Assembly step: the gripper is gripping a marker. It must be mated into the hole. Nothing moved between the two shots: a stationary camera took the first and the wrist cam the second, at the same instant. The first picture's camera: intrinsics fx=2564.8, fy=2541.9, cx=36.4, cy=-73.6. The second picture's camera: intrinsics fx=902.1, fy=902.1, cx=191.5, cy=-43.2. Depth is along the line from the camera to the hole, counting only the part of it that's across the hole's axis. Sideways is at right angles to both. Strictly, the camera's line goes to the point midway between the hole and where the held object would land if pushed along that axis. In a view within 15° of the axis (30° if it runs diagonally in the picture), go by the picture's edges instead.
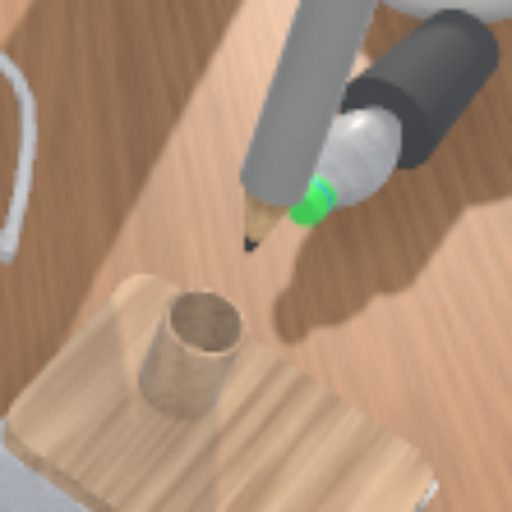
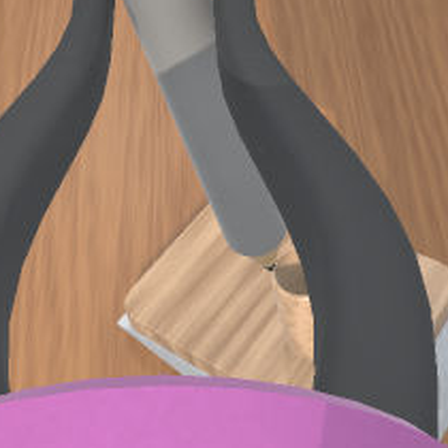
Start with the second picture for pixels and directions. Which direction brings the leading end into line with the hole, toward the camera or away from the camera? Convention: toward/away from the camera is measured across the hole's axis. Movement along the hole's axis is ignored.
Away
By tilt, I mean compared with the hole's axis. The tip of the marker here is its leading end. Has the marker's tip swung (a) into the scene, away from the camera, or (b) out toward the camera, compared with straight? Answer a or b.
a
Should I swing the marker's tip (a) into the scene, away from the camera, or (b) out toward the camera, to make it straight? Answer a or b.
b
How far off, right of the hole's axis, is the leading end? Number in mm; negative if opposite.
-9
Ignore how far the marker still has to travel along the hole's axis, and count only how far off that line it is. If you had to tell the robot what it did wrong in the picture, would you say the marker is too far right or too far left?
I'd say it's too far left.
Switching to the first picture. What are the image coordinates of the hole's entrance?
[206, 321]
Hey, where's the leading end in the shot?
[248, 251]
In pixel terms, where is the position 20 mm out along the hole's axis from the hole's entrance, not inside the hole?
[227, 270]
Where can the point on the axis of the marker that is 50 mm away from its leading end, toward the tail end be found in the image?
[308, 83]
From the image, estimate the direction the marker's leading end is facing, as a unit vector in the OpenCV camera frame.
[-0.22, 0.82, 0.52]
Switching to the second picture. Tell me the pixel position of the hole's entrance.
[305, 269]
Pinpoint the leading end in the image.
[271, 268]
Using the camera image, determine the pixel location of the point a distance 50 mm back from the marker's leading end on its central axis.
[229, 158]
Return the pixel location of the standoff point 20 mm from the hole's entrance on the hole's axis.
[293, 219]
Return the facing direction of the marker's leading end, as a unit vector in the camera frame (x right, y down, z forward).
[0.25, 0.73, 0.64]
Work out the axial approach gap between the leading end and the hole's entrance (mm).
14 mm
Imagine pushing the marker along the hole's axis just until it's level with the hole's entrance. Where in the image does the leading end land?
[280, 304]
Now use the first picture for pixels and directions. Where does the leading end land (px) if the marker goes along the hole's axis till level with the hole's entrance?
[233, 287]
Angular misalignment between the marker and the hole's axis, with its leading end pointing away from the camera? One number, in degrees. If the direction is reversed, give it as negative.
-12
